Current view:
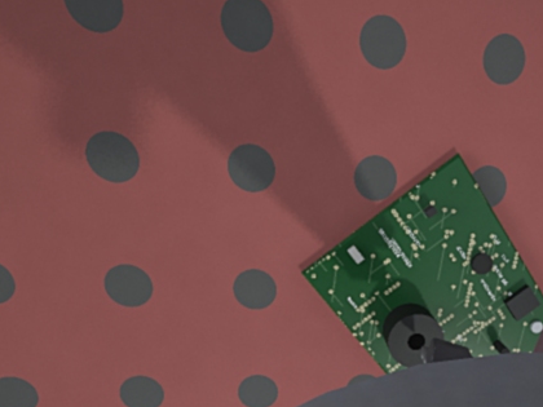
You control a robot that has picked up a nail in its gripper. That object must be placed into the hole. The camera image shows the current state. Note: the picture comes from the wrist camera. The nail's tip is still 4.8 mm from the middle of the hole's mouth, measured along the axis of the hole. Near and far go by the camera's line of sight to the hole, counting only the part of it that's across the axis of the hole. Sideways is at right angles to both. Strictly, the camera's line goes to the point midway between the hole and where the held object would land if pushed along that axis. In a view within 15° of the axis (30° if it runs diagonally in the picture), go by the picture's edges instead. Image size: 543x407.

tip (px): x=422, y=346
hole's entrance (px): x=416, y=341
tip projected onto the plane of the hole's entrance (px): x=419, y=341
